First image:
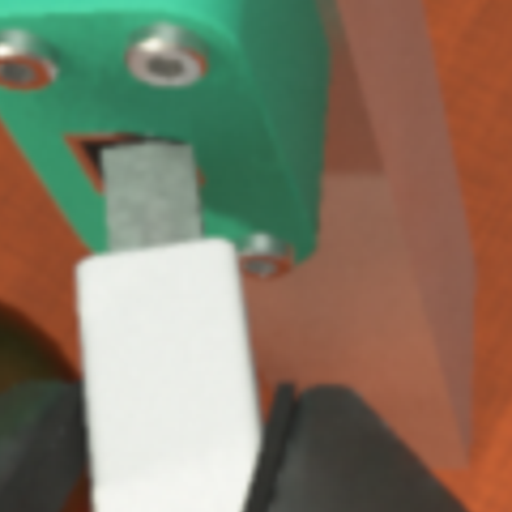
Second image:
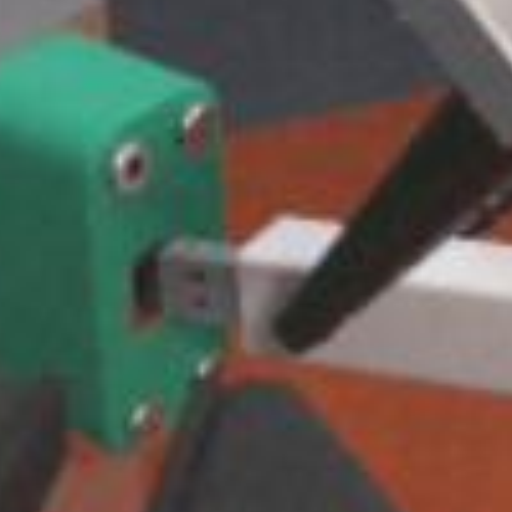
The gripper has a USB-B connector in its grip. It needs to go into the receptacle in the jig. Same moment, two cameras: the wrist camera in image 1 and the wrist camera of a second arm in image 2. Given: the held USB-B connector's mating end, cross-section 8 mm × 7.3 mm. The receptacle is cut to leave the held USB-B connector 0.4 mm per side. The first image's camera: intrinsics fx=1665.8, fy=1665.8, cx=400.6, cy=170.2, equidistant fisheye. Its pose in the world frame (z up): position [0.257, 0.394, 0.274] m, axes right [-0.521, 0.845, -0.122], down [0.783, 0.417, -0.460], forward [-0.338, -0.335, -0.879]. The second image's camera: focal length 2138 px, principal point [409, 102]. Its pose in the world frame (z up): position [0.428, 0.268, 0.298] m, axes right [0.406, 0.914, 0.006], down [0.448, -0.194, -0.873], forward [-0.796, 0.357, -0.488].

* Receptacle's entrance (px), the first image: [137, 163]
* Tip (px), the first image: [152, 170]
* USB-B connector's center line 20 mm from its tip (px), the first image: [173, 375]
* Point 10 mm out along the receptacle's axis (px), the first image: [124, 270]
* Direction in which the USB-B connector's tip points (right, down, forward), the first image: [-0.17, -0.80, 0.58]
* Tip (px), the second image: [174, 272]
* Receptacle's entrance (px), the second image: [156, 283]
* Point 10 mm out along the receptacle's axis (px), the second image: [219, 312]
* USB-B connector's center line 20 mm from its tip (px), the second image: [322, 293]
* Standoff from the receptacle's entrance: 1.3 mm
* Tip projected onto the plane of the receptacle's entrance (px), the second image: [166, 268]
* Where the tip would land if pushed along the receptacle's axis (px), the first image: [154, 156]
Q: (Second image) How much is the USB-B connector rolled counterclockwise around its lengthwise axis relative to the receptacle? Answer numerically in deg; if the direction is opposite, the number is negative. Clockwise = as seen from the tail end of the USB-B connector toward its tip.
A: -6.3
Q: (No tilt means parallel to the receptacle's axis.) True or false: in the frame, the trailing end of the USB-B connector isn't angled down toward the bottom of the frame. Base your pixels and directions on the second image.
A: True
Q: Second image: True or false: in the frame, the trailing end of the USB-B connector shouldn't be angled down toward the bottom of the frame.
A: False
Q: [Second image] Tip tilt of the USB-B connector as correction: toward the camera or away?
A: As correction, the tip should be tilted 4.7° away from the camera.
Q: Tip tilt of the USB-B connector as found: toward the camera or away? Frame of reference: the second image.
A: As found, the tip is tilted 4.7° toward the camera.
